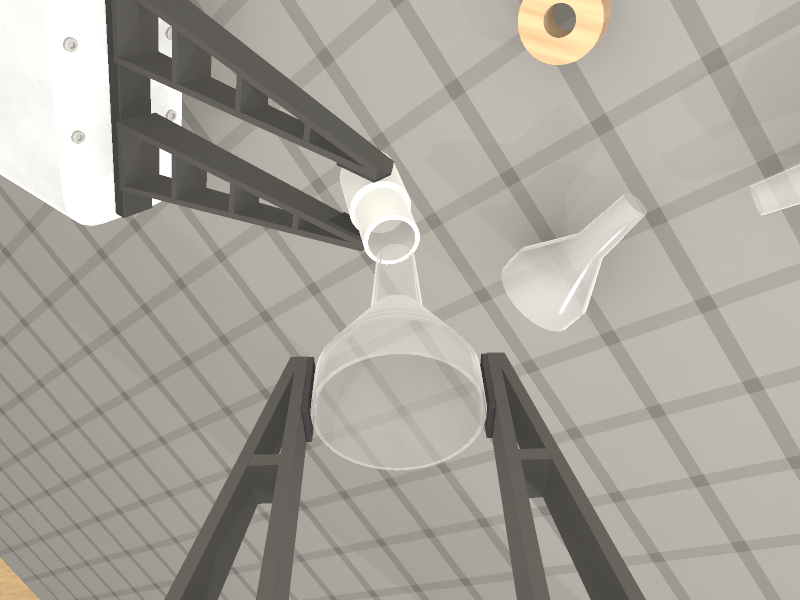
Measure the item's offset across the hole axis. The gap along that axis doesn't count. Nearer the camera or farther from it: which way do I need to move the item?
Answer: Farther from it.

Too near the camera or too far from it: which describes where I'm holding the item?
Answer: Too near the camera.

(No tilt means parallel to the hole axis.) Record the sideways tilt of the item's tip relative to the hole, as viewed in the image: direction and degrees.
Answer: Right, 10°

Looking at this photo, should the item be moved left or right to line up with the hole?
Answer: It should be moved right.

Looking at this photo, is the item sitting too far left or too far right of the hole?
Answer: It's sitting too far left.

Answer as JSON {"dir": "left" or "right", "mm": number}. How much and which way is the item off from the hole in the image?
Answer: {"dir": "left", "mm": 0.9}
